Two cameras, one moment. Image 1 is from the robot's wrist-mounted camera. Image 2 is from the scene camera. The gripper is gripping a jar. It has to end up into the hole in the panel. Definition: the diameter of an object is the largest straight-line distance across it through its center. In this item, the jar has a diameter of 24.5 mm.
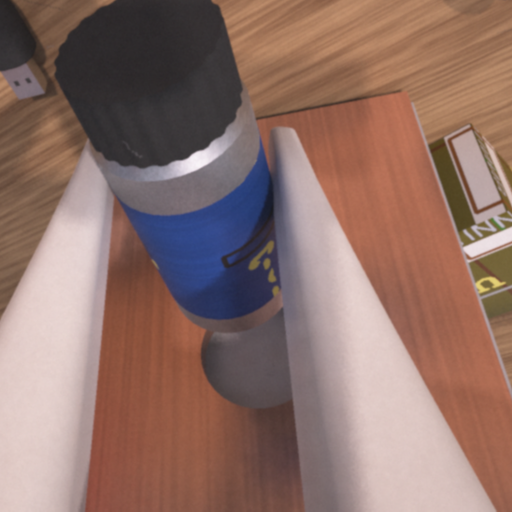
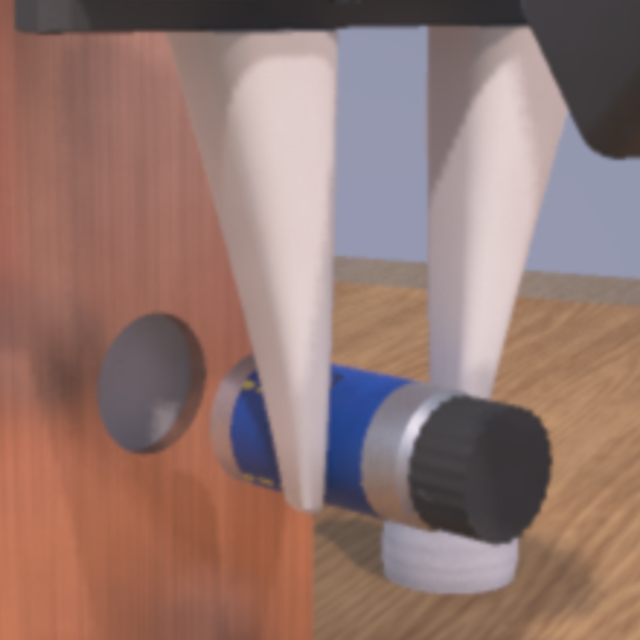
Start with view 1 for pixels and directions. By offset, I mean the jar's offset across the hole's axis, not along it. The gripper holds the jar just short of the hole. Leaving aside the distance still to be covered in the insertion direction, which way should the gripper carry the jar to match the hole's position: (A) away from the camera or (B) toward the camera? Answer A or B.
B
